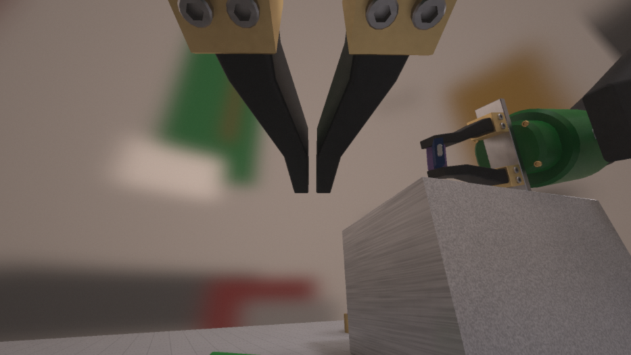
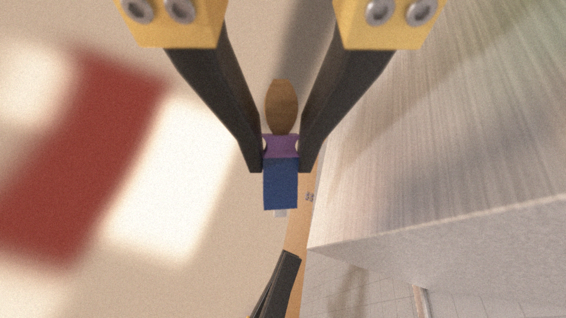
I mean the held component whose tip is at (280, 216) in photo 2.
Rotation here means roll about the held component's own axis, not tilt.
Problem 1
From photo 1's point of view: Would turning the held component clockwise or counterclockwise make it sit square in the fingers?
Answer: counterclockwise

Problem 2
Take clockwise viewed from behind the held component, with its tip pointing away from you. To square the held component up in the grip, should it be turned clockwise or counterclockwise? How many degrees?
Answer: clockwise, 8 degrees
